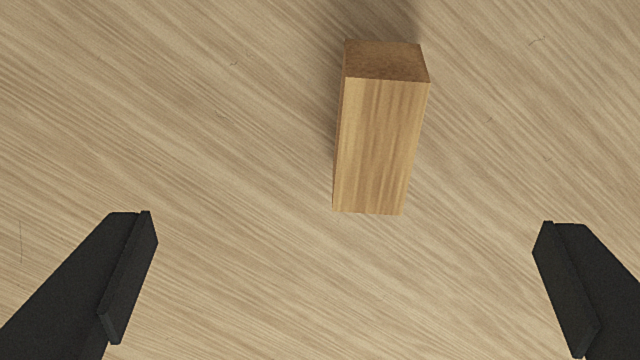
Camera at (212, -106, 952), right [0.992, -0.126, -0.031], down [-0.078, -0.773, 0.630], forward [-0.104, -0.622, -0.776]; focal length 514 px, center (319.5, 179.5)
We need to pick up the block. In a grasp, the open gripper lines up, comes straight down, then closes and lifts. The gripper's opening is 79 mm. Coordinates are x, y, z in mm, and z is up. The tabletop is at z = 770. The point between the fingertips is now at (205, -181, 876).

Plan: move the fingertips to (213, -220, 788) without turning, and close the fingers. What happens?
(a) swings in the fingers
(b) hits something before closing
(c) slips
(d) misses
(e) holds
e
